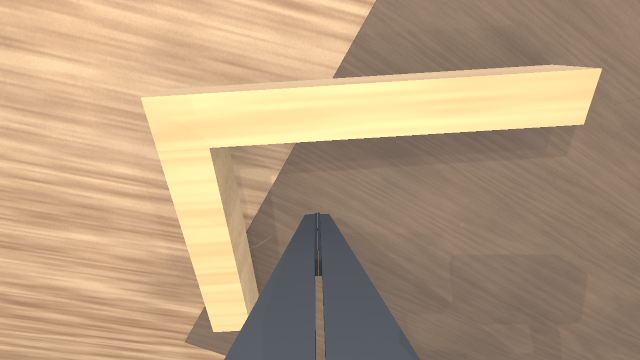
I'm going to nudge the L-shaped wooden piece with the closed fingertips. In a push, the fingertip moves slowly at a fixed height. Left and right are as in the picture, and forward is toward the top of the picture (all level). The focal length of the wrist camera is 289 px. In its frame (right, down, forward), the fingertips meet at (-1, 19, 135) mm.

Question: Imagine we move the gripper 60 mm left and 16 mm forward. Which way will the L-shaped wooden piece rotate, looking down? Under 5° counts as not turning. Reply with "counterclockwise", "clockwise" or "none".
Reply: clockwise
